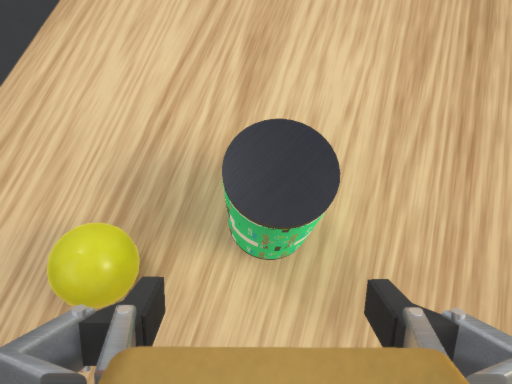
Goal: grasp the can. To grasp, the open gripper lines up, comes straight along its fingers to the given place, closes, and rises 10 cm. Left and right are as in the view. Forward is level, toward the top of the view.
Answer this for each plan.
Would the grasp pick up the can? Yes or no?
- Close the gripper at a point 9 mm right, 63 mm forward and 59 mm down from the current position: Yes
